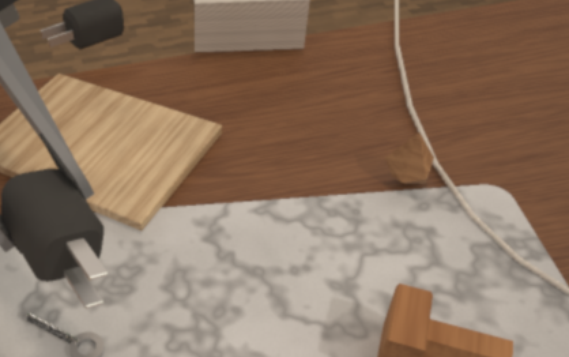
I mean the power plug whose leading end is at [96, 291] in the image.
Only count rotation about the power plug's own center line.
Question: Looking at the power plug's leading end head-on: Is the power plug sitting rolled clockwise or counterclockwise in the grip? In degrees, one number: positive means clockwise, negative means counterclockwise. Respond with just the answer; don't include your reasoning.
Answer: +29

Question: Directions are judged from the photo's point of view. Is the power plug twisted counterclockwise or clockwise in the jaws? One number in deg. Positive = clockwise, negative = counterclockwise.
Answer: +29

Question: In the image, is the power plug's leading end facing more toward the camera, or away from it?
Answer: toward
